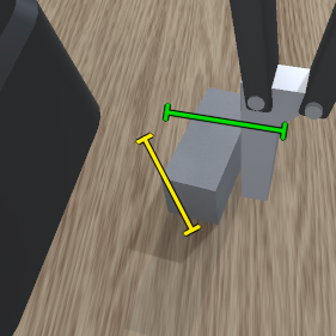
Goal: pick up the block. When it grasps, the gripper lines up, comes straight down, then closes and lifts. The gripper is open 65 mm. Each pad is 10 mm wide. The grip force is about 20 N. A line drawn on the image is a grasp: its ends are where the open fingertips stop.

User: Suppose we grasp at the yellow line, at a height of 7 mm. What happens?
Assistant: It slips out as the fingers close.
